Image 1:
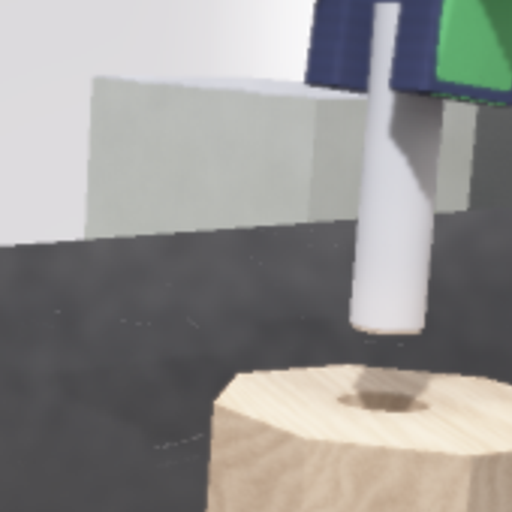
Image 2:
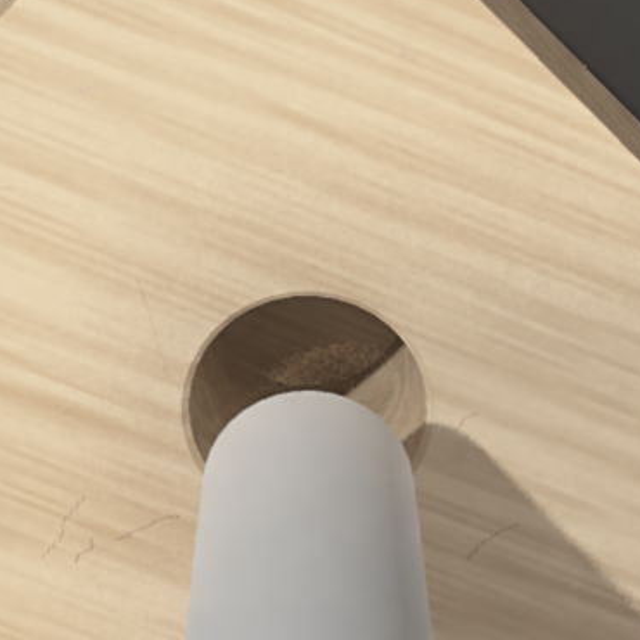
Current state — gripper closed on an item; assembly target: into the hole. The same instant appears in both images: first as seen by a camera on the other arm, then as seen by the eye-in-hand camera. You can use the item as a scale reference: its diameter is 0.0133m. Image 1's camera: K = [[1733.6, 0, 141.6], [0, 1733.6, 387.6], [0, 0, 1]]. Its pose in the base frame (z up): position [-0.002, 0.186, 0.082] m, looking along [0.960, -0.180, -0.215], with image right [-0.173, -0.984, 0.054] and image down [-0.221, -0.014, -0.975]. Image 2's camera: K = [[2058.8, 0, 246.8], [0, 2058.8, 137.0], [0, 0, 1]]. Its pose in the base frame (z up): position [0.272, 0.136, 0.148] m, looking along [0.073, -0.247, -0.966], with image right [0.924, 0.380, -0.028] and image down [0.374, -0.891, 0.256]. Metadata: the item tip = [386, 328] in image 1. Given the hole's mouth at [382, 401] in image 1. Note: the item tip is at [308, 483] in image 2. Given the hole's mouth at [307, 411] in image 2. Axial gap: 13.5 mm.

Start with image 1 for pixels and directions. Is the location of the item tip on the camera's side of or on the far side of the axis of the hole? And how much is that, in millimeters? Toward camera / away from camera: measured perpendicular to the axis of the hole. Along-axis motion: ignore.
camera's side, 0.4 mm
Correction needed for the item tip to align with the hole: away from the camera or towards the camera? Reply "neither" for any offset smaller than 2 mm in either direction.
neither
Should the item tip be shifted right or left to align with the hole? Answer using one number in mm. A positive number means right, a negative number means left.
0.5
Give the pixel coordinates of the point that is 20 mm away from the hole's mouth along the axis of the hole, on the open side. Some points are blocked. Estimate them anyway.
[392, 293]
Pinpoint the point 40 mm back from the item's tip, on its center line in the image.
[405, 105]
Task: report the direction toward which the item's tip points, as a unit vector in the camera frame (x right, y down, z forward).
[-0.05, 0.98, 0.22]
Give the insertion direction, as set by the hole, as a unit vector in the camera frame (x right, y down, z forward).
[-0.05, 0.98, 0.22]
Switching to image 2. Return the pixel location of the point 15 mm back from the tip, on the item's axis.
[308, 593]
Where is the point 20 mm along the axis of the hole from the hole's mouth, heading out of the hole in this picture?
[307, 537]
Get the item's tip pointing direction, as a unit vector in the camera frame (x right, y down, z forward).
[0.03, -0.26, 0.97]
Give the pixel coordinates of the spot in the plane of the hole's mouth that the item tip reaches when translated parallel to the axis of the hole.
[307, 402]
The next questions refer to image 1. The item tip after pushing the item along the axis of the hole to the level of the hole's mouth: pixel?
[380, 401]
